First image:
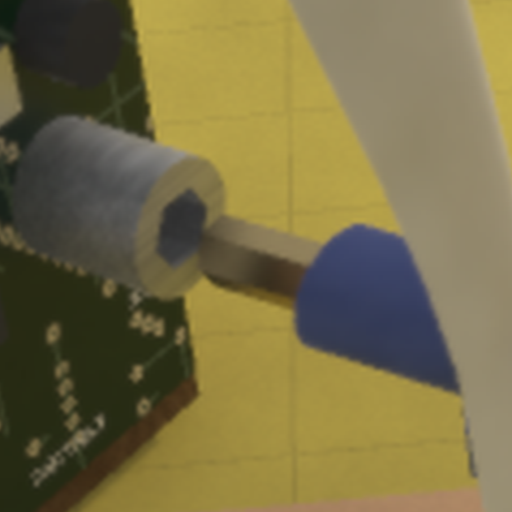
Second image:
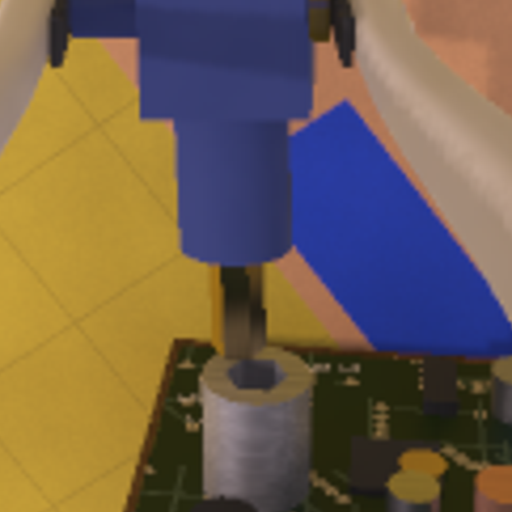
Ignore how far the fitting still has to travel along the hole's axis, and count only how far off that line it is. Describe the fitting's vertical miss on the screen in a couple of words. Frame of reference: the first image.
Too far down
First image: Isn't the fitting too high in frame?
No
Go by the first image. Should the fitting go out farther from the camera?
No
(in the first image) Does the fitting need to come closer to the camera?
Yes.
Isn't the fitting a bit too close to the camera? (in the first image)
No
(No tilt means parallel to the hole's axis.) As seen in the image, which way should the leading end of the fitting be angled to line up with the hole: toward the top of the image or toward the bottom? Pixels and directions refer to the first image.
top
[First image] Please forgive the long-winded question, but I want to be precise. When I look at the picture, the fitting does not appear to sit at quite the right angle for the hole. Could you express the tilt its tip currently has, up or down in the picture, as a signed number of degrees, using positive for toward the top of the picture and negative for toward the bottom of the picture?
-1.8°
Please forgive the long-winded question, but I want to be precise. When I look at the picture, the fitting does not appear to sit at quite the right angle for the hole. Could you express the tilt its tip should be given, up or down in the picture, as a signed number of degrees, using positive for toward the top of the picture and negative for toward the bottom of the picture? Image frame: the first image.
+1.8°
